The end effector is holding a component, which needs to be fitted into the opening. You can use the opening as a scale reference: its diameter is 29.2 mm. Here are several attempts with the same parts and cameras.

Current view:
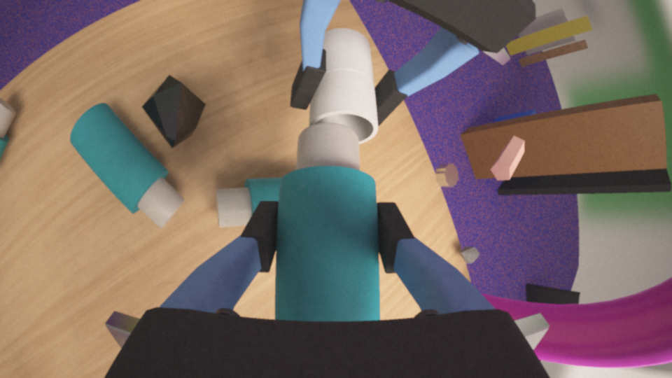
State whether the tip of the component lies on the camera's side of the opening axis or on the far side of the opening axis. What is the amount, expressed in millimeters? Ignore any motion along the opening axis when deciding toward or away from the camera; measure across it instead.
1 mm to the camera's side
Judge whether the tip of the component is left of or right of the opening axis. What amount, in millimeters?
7 mm left
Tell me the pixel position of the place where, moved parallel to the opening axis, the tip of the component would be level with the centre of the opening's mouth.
[328, 129]
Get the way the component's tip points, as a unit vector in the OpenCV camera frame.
[0.00, -0.94, 0.34]

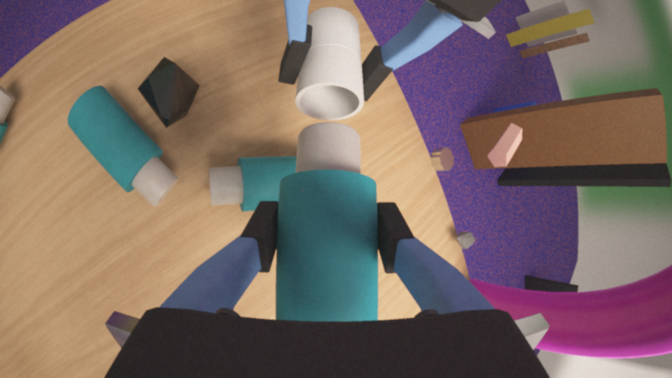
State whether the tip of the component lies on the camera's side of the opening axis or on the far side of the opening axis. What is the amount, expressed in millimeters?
0 mm
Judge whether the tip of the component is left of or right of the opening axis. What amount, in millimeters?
0 mm
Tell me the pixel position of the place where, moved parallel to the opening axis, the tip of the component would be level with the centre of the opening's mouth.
[329, 103]
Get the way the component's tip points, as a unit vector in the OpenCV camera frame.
[0.01, -0.96, 0.27]

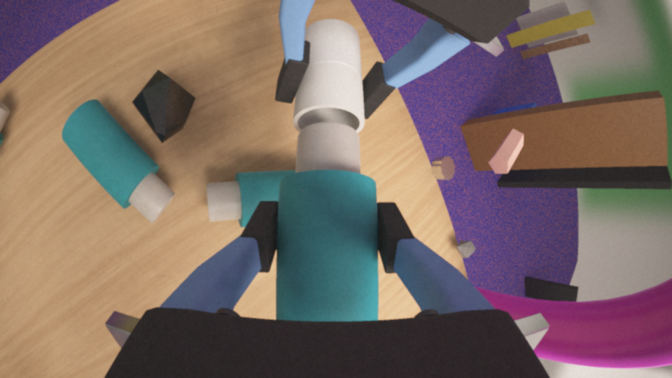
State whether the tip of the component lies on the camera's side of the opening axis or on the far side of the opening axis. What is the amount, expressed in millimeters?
0 mm
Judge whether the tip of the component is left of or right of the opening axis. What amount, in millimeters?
0 mm
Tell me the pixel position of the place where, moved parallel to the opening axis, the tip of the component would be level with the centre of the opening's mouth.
[328, 124]
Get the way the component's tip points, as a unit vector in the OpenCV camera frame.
[0.00, -0.96, 0.27]

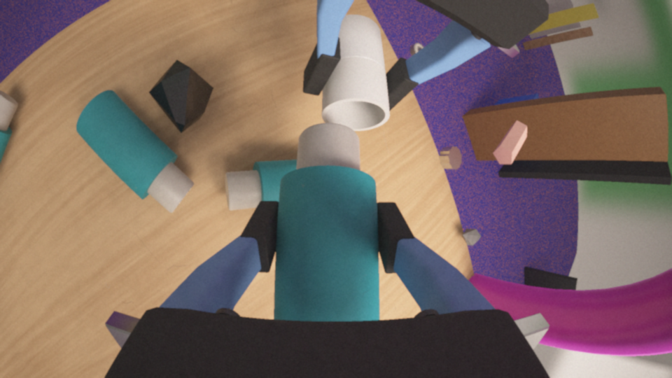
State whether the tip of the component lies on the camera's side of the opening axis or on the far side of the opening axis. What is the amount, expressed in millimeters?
1 mm to the camera's side
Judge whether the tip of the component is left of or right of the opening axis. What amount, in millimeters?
13 mm left
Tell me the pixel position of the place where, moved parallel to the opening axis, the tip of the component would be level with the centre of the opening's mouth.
[329, 115]
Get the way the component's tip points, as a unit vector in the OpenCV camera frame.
[0.00, -0.94, 0.35]

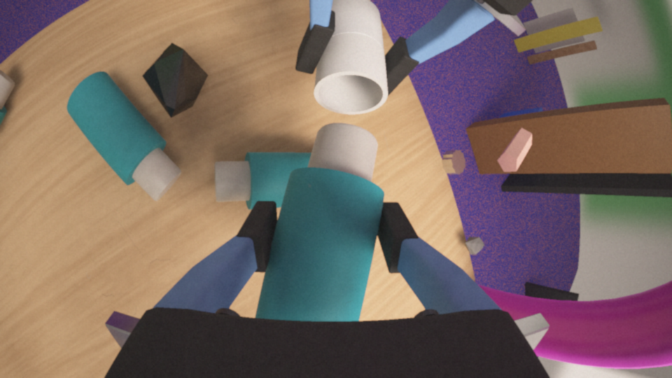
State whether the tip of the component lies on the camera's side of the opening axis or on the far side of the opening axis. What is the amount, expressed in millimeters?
10 mm to the far side
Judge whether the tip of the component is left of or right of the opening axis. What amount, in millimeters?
1 mm left
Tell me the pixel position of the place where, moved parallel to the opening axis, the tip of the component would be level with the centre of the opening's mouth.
[348, 107]
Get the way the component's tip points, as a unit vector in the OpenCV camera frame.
[0.21, -0.94, 0.27]

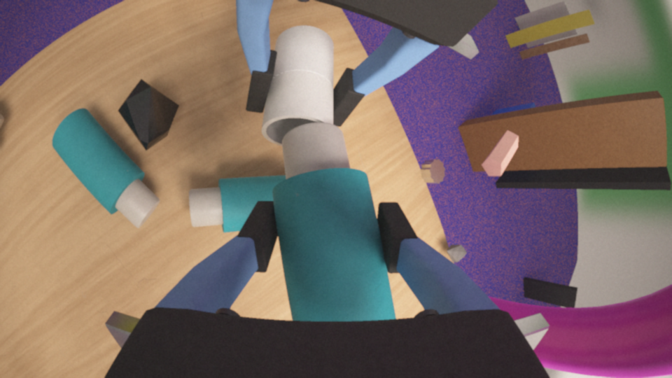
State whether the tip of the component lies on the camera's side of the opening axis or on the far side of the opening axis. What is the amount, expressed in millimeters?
2 mm to the camera's side
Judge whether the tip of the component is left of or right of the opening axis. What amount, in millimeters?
7 mm right
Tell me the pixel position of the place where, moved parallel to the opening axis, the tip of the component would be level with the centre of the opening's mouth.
[312, 132]
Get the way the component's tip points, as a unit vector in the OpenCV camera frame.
[-0.18, -0.95, 0.26]

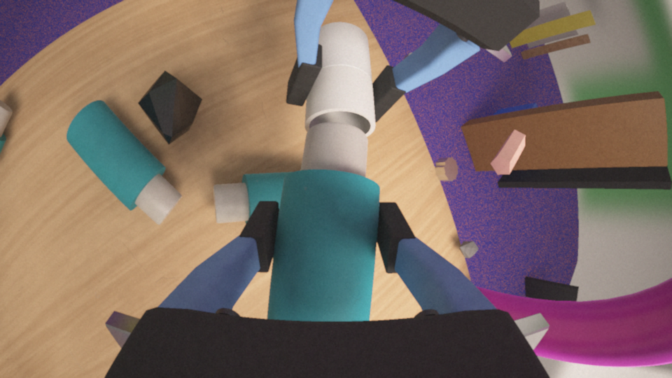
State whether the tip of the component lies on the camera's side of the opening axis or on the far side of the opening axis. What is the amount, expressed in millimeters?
2 mm to the camera's side
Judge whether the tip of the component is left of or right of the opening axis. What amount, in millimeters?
1 mm left
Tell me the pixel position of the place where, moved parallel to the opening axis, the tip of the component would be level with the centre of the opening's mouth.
[337, 125]
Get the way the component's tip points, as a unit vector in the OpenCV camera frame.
[0.10, -0.96, 0.27]

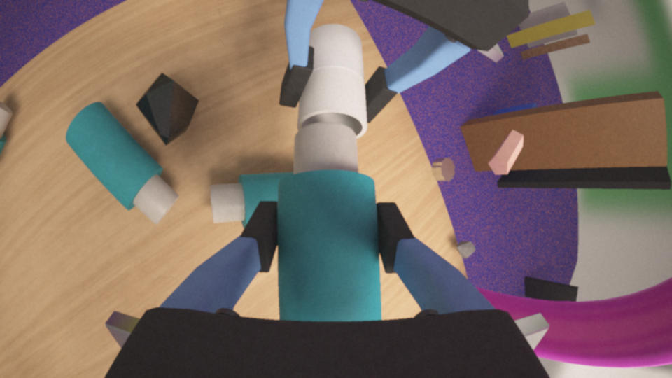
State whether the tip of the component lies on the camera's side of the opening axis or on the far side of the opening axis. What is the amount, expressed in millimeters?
3 mm to the camera's side
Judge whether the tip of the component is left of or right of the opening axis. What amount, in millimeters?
3 mm left
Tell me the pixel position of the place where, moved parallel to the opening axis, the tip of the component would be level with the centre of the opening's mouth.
[325, 125]
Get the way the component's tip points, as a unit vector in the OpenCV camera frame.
[-0.03, -0.96, 0.27]
